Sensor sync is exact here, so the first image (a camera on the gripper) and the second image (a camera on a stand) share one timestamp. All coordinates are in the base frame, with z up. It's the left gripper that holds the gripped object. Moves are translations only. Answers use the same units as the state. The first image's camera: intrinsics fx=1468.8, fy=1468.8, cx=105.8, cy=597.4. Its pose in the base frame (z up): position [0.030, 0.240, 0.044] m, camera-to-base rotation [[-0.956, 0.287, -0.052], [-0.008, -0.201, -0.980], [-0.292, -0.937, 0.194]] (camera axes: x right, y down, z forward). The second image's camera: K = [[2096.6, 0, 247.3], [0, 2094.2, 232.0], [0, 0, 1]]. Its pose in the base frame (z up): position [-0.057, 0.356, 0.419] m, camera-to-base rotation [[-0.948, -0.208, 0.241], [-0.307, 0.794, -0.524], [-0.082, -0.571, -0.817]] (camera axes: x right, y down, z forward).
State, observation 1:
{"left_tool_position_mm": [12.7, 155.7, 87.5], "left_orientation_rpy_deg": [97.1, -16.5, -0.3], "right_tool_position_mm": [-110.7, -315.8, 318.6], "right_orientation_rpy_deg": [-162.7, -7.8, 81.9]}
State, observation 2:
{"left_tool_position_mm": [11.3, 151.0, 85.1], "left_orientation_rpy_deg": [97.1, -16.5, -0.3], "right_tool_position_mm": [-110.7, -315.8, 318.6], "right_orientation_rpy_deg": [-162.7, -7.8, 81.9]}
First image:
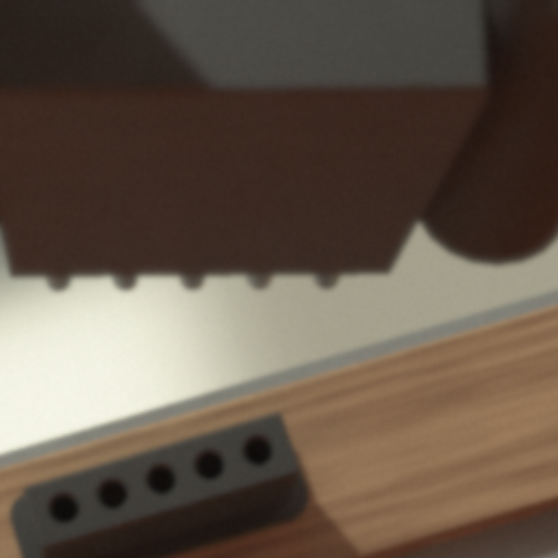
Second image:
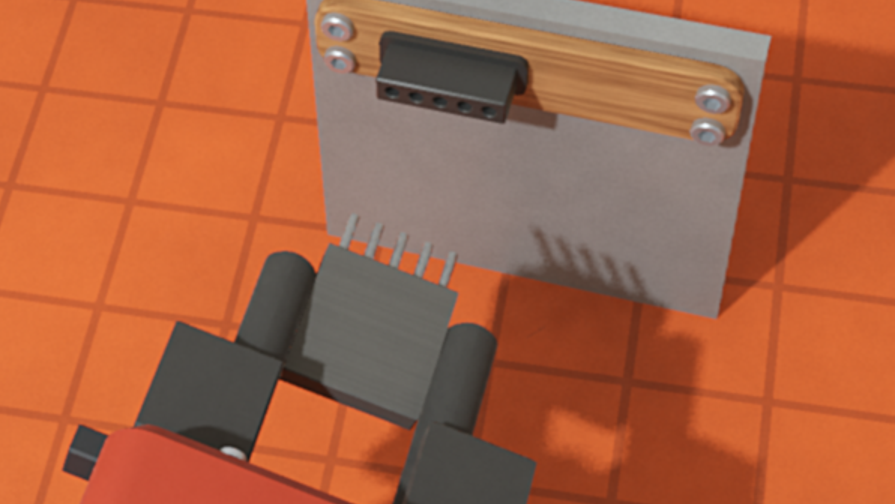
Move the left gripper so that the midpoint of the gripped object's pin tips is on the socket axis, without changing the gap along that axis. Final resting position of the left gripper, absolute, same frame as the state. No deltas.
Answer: [14.0, 151.0, 80.5]
